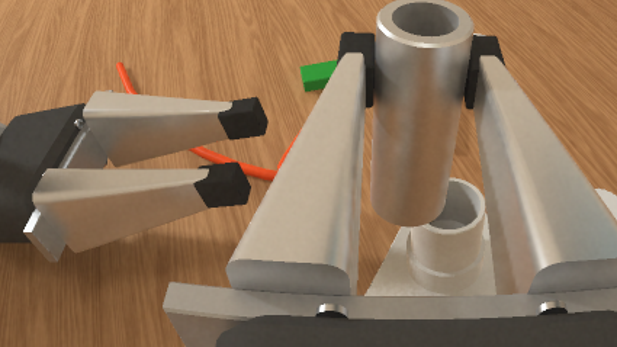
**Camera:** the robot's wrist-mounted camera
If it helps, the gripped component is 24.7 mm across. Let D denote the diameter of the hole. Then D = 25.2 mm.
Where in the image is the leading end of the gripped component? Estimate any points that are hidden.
(407,197)

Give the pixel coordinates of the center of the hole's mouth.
(448,204)

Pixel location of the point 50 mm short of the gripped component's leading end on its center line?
(420,74)

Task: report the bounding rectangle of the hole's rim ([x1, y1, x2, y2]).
[415, 180, 480, 229]

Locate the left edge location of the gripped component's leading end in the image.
(370,194)

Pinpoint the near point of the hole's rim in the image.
(448,229)

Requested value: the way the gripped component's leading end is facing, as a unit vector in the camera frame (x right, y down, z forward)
[-0.05, 0.82, 0.58]

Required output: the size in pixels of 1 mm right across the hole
2.6

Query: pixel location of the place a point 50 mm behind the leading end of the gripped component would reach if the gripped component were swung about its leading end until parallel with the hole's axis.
(405,73)

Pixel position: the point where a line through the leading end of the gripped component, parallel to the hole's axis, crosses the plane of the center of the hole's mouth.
(408,245)

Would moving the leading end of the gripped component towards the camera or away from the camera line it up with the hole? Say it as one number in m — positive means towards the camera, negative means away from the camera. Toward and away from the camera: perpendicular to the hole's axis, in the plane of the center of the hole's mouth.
-0.0204

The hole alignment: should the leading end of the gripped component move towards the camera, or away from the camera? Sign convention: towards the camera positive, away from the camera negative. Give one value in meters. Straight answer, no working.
-0.0204

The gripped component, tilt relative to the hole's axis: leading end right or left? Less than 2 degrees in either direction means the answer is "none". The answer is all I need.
Left

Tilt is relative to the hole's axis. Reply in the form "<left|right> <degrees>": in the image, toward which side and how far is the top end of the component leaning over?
right 5
